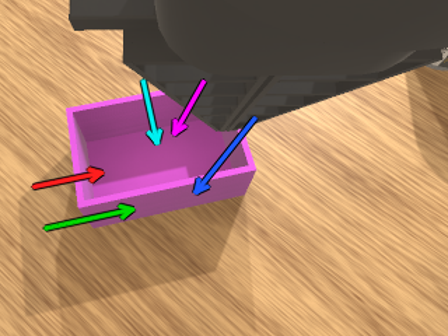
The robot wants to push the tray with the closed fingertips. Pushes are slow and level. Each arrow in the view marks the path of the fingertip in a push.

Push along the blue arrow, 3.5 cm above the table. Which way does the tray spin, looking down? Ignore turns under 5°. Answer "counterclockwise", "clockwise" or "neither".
clockwise
